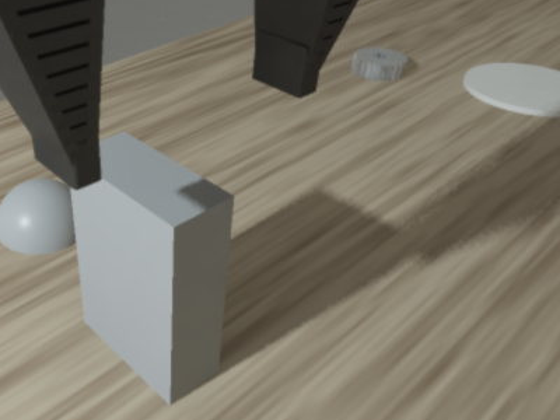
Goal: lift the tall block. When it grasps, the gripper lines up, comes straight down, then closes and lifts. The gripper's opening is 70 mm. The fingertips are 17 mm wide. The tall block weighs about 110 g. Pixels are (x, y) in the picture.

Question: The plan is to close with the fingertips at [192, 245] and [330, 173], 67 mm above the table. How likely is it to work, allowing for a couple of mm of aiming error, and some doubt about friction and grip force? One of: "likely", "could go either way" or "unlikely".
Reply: unlikely
